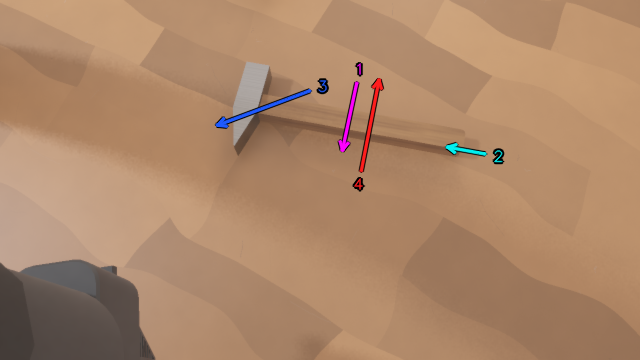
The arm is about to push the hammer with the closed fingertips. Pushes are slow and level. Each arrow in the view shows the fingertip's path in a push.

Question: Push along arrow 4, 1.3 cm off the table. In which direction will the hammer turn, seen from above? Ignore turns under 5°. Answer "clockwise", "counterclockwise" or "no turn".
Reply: counterclockwise
